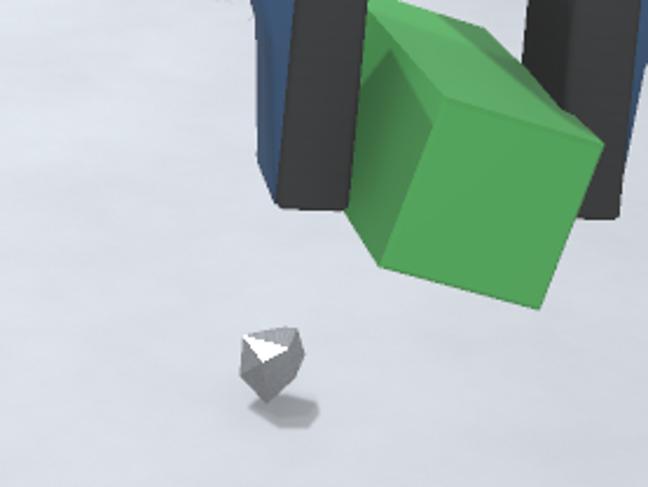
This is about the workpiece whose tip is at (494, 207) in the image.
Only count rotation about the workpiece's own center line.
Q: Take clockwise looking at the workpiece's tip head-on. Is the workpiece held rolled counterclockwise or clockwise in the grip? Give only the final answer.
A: clockwise

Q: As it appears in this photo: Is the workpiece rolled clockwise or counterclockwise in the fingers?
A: clockwise
